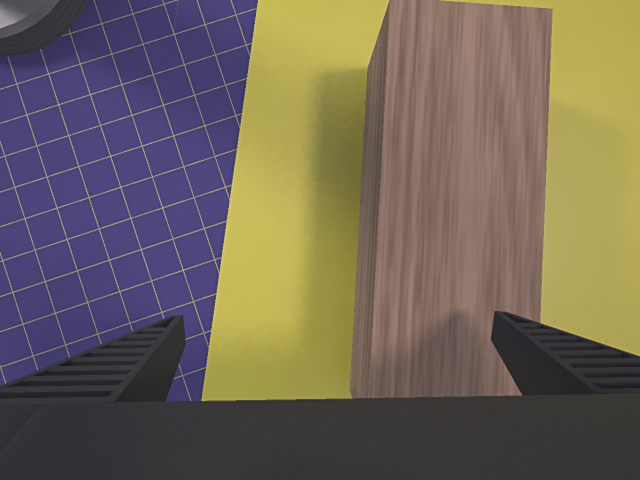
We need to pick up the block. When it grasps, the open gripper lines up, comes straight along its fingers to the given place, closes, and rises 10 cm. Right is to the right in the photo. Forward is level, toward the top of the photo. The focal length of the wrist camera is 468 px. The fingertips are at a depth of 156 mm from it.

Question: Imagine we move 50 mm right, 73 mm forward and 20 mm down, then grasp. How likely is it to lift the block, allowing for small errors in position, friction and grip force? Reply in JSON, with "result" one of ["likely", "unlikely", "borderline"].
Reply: {"result": "borderline"}

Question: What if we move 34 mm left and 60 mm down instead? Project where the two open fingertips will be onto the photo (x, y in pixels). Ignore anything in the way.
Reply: (144, 309) and (369, 307)

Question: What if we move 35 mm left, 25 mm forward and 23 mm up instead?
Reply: (39, 253) and (403, 250)

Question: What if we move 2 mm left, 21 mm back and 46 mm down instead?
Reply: (207, 361) and (446, 358)

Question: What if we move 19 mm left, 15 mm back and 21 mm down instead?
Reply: (146, 362) and (420, 358)
